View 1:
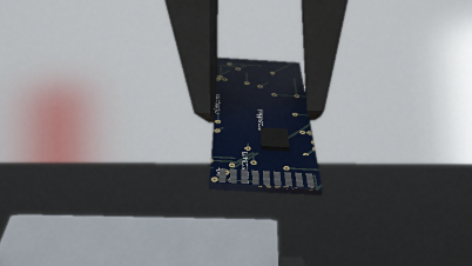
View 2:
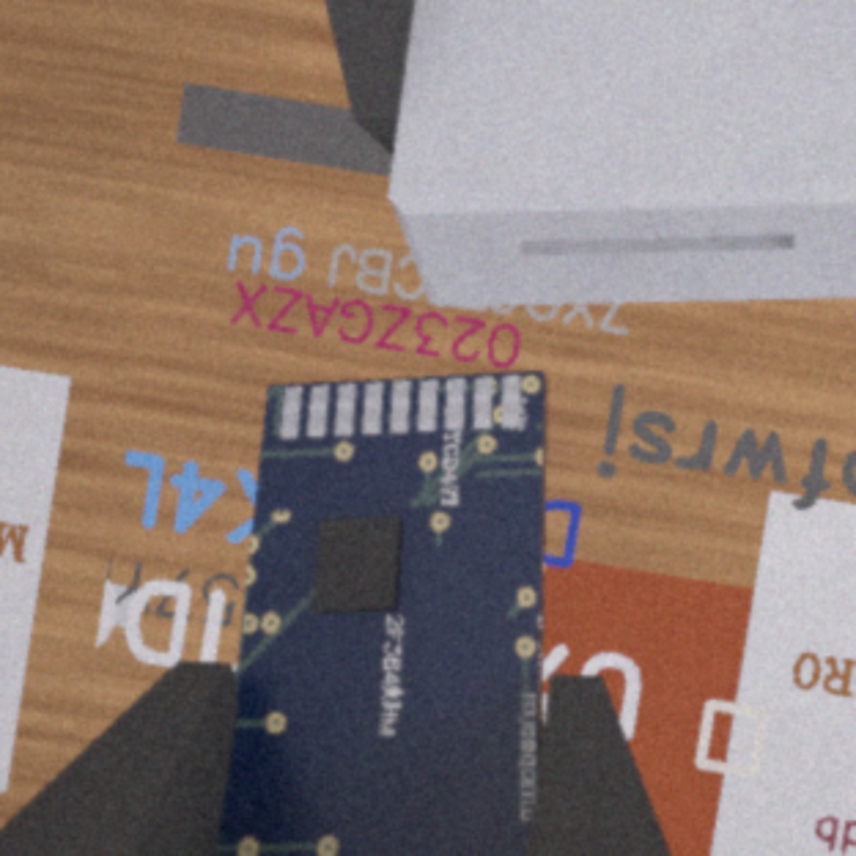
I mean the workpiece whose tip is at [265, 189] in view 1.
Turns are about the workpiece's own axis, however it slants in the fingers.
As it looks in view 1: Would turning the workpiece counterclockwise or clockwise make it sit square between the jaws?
counterclockwise
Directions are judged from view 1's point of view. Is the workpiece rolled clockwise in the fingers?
yes
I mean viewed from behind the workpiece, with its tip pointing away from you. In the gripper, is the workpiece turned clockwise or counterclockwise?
counterclockwise
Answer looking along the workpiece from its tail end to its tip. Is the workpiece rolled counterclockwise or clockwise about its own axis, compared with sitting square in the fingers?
counterclockwise
